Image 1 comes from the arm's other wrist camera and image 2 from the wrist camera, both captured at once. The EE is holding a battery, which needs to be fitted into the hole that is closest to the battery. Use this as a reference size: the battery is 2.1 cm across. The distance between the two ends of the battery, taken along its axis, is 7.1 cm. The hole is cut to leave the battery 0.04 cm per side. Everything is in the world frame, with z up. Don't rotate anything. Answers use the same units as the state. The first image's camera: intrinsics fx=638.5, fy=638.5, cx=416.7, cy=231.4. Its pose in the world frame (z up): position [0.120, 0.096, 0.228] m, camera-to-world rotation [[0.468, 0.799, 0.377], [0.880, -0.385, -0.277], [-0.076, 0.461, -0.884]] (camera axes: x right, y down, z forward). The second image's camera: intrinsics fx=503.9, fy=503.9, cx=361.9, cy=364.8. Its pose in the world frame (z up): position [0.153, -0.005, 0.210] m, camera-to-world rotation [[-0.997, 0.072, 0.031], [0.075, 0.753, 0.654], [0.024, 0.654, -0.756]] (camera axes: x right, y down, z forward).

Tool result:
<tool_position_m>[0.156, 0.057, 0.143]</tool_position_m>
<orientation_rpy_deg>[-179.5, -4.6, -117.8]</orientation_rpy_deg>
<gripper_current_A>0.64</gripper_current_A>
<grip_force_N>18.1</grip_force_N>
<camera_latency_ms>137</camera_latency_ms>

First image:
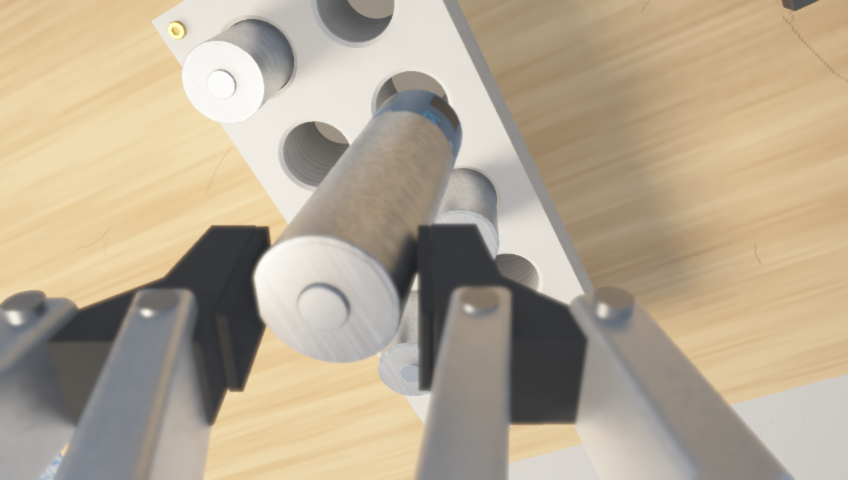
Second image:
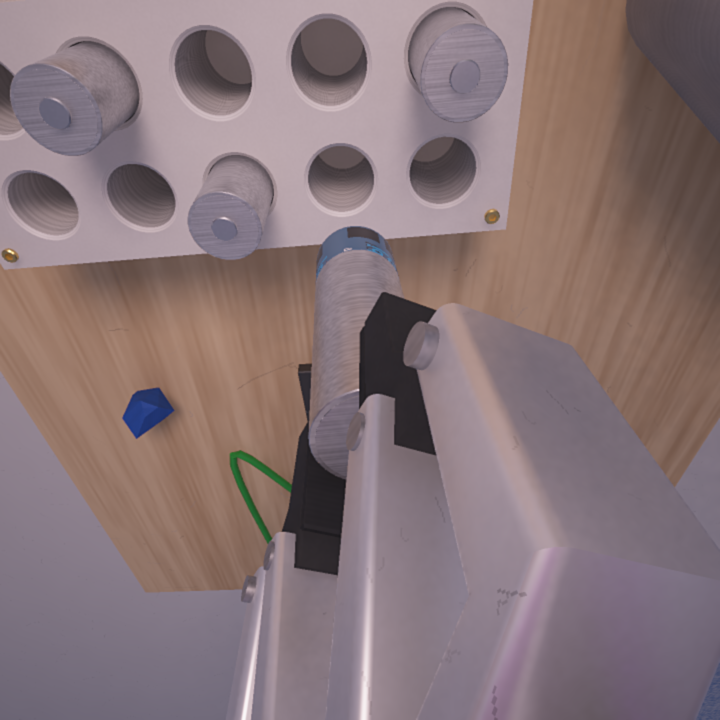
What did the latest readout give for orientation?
[-179.5, -4.6, -117.8]
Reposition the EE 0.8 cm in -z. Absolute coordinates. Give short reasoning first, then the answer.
Now at [0.156, 0.057, 0.143]
Move by [0.000, 0.000, -0.008]
x: 0.156 + 0.000 = 0.156
y: 0.057 + 0.000 = 0.057
z: 0.143 - 0.008 = 0.135
Final answer: [0.156, 0.057, 0.135]
